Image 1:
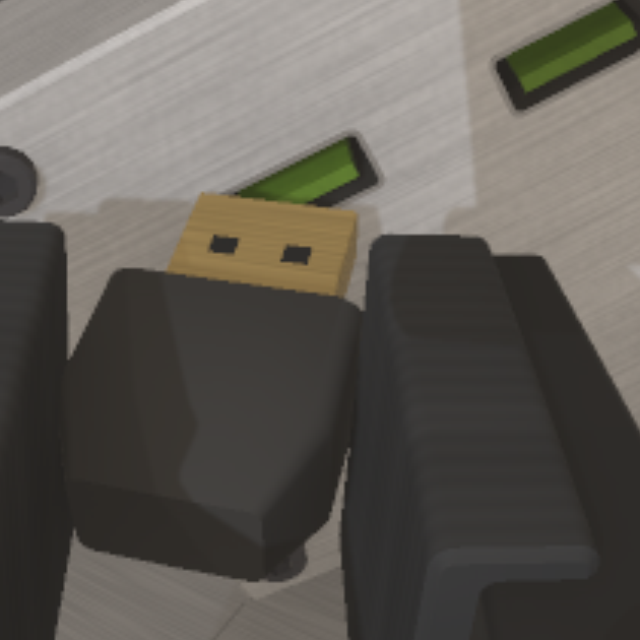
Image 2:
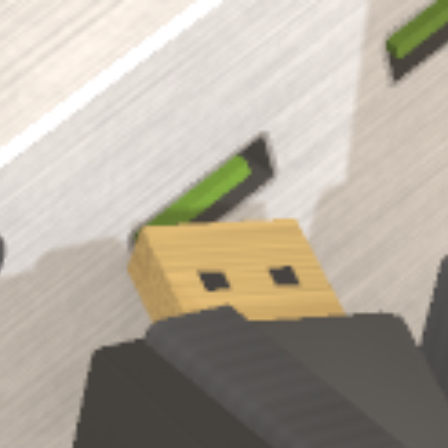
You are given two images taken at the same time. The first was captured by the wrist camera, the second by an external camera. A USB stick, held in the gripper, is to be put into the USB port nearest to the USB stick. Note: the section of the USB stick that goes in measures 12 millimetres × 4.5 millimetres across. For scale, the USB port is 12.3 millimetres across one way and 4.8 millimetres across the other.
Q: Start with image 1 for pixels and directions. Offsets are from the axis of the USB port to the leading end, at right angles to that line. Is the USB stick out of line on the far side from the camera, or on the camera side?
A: On the far side from the camera, 0.7 mm.
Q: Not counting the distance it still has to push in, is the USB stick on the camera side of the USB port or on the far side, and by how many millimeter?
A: On the far side, 0.7 mm.
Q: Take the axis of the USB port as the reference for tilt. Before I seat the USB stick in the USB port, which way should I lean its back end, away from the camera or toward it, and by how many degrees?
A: Toward the camera, by 7 degrees.
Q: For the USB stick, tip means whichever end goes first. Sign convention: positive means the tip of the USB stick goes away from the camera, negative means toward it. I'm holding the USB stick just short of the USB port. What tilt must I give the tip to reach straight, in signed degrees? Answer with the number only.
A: 7
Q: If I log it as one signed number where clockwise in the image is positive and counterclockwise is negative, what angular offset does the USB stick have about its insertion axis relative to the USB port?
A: 27°
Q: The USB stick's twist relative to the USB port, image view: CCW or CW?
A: CW
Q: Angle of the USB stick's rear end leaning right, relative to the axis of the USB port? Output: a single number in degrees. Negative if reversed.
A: -19
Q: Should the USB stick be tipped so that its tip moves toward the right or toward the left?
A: Its tip should move toward the left.
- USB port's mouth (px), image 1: x=295, y=193
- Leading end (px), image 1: x=278, y=223
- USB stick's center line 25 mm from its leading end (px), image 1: x=184, y=480
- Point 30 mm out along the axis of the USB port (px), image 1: x=341, y=450
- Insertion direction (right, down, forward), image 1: [-0.01, -0.41, 0.91]
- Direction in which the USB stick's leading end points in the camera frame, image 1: [0.28, -0.55, 0.78]
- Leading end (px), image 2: x=210, y=242
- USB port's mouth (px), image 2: x=203, y=205
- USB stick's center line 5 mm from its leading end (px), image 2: x=237, y=293
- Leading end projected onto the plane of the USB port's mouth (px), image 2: x=185, y=221
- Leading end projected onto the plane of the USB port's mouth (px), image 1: x=276, y=204
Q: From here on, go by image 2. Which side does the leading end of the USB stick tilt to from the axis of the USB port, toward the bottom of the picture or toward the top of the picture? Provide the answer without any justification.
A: Up
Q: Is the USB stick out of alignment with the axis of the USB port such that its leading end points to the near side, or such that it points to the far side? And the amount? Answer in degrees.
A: Far side, 7 degrees
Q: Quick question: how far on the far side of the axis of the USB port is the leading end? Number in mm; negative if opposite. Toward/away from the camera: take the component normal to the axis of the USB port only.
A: -0.5
